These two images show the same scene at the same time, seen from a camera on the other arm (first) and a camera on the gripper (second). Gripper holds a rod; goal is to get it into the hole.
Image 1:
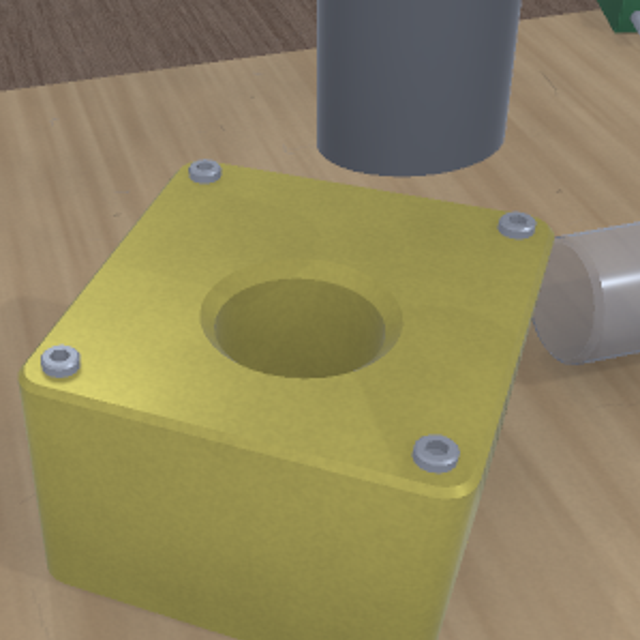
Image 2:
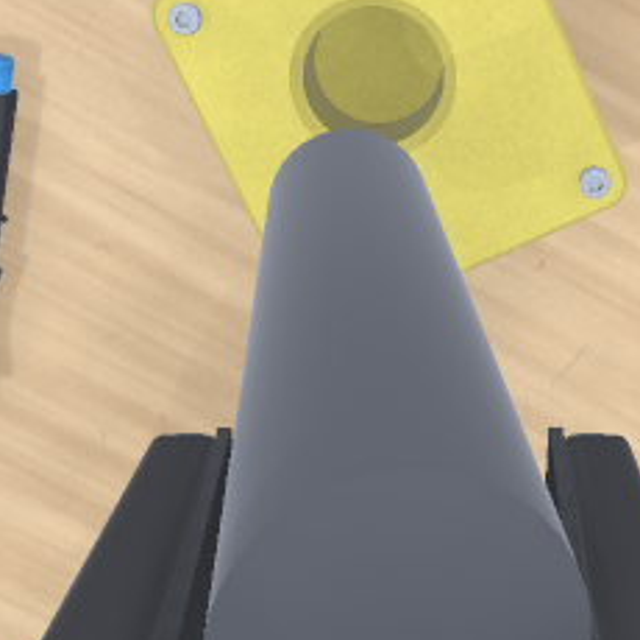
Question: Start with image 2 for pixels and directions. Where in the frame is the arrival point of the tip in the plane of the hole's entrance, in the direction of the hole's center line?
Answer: (358, 170)
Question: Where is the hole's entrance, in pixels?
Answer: (373, 78)
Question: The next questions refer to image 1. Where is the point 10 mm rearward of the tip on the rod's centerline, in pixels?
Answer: (413, 54)
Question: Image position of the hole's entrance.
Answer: (300, 314)
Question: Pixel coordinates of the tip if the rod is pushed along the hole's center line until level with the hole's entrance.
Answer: (387, 276)
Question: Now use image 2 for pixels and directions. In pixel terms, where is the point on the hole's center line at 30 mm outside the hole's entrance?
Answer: (361, 117)
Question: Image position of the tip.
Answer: (348, 207)
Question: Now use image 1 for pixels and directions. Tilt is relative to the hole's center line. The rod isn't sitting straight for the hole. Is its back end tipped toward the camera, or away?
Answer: Away
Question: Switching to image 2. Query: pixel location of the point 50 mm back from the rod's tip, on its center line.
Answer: (367, 366)
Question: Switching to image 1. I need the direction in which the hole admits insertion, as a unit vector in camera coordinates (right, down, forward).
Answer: [0.05, 0.69, 0.72]
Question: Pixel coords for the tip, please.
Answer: (408, 137)
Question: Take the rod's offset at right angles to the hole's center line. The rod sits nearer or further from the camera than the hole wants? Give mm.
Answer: Further, 10.5 mm.
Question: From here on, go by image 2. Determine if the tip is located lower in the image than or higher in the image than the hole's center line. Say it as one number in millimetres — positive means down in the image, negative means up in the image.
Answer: 15.0
